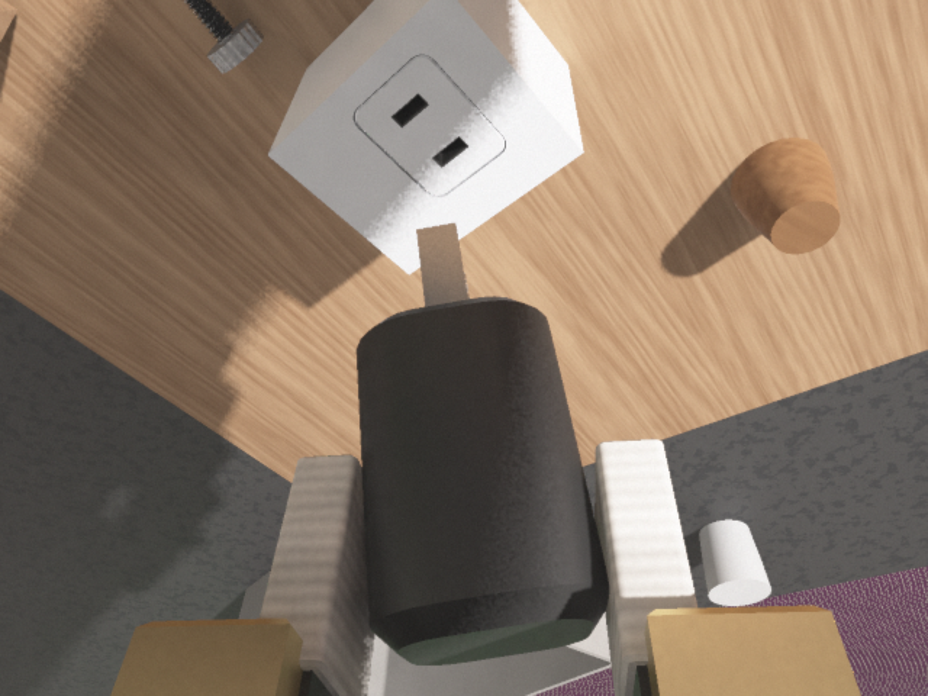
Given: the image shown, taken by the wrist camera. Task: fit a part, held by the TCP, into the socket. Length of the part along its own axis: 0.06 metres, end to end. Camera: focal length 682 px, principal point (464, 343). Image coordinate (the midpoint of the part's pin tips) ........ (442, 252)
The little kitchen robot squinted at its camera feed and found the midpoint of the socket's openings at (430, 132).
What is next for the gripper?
Tilt the part's tail end 10° left and 11° toward the camera, pivoting on its leading end. Turn it 34° counterclockwise, as seen from its tail end. Move the part 0.46 cm left and 0.39 cm away from the camera. Then slide it straight in.

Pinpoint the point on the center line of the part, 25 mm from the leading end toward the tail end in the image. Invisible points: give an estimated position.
(460, 384)

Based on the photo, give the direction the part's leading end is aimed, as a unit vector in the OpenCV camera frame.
[-0.13, -0.83, 0.54]

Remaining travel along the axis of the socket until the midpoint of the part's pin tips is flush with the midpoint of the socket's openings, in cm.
4.63 cm

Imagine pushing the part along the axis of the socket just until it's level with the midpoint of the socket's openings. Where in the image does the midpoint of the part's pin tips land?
(453, 118)

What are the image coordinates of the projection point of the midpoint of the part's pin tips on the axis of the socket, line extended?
(412, 267)
